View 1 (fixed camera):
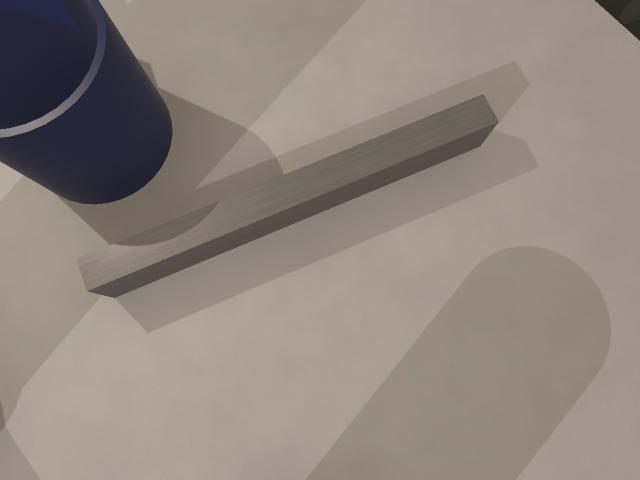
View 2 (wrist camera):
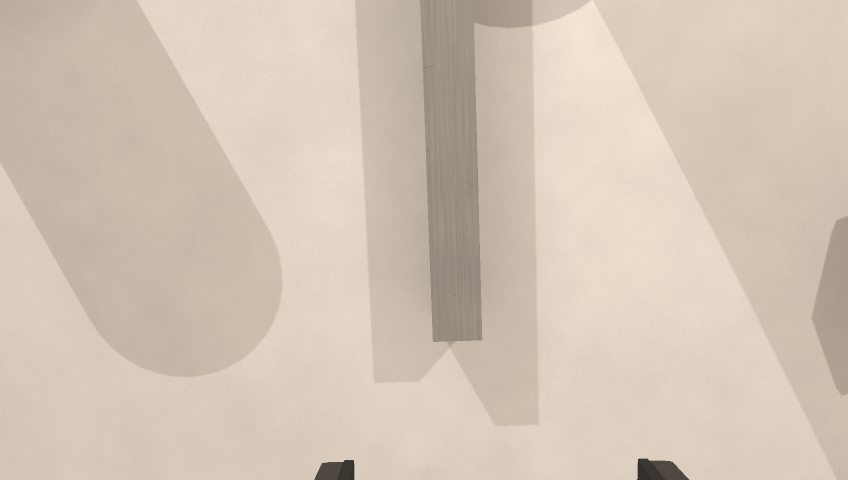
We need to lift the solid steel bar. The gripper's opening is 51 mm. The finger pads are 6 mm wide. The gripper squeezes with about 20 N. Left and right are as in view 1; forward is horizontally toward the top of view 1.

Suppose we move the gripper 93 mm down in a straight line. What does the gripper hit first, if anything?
Nothing
